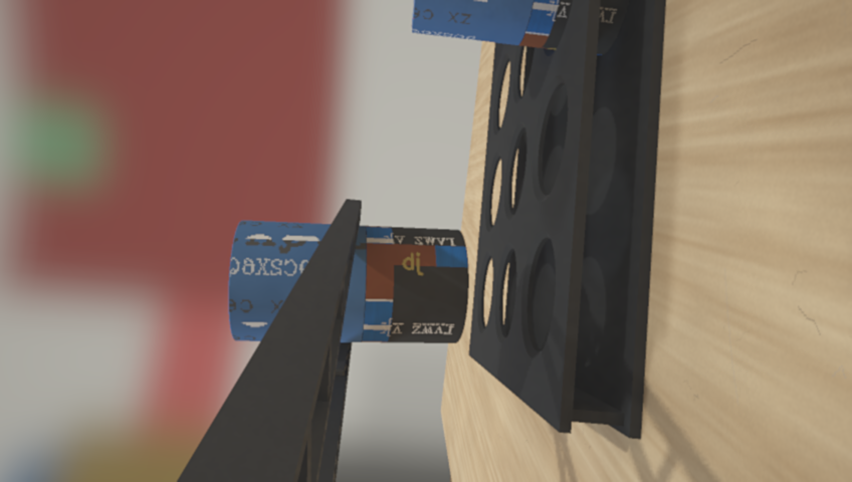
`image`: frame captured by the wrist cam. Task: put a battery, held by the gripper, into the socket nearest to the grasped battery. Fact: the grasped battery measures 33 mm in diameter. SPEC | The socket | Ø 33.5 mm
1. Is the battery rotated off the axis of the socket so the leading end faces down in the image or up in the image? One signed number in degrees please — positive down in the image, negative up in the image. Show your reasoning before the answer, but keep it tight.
Leading end at [456, 286]
50 mm back along its center line: [280, 281]
If it were straight, that would be at [283, 269]
The difference has a component of 11.4 px down in the image
At about 3.56 px/mm, that's 11.4 / 3.56 = 3.2 mm
Its rear end leans asin(3.2 / 50) = 4° that way, so its leading end points up in the image
=> -4
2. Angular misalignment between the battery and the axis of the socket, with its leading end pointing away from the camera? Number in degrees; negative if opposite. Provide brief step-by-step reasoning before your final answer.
Leading end at [456, 286]
50 mm back along its center line: [280, 281]
If it were straight, that would be at [283, 269]
The difference has a component of 3.3 px towards the camera
At about 0.68 px/mm, that's 3.3 / 0.68 = 4.9 mm
Its rear end leans asin(4.9 / 50) = 6° that way, so its leading end points away from the camera
=> +6
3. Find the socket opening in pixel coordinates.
[536, 293]
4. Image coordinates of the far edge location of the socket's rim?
[523, 292]
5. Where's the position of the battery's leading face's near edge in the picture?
[469, 286]
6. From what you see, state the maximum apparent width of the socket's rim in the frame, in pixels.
115
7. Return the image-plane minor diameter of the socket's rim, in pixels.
29
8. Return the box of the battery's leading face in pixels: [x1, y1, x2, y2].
[445, 229, 469, 343]
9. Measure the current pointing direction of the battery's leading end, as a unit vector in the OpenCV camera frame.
[0.99, 0.04, 0.16]
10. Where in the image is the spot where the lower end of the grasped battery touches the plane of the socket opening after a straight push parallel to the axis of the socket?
[536, 293]
